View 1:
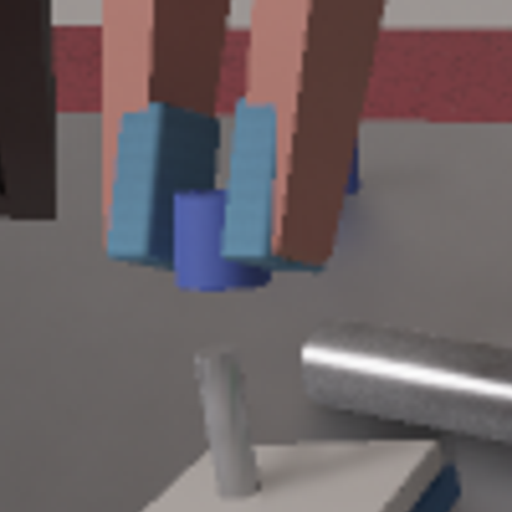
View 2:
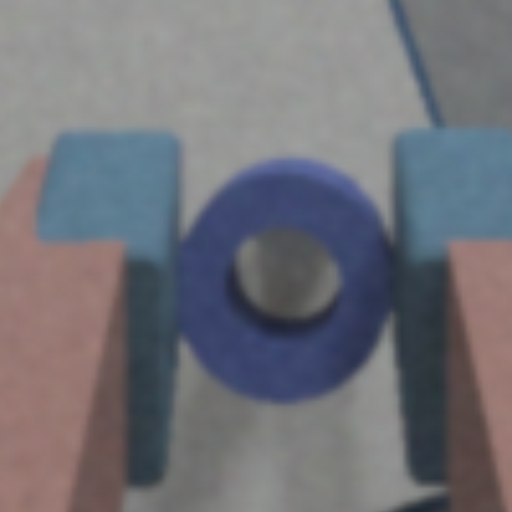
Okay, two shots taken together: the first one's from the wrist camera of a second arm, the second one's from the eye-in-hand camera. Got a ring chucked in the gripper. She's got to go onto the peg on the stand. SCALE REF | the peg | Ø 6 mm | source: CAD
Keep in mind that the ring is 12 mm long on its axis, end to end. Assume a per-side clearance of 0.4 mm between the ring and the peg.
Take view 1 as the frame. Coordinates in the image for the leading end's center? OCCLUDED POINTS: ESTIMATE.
(223, 284)
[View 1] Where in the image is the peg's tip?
(215, 350)
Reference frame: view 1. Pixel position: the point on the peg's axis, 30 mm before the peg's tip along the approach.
(178, 132)
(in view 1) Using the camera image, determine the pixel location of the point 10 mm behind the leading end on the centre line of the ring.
(221, 210)
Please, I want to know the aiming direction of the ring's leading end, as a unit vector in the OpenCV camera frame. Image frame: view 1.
[0.04, 0.97, 0.23]
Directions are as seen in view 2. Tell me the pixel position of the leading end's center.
(291, 262)
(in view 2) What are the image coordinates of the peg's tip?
(294, 216)
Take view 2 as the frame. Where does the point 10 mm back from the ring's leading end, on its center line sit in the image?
(284, 282)
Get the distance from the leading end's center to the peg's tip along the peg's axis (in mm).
8.3 mm
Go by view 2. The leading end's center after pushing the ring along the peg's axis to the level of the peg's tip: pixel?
(291, 270)
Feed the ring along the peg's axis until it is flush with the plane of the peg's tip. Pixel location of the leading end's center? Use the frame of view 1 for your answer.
(233, 342)
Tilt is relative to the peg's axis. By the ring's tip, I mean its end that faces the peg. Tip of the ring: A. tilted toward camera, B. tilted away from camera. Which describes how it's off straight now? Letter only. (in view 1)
A
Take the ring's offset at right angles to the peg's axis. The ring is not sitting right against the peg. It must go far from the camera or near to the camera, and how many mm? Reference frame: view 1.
Near to the camera, by 2.4 mm.
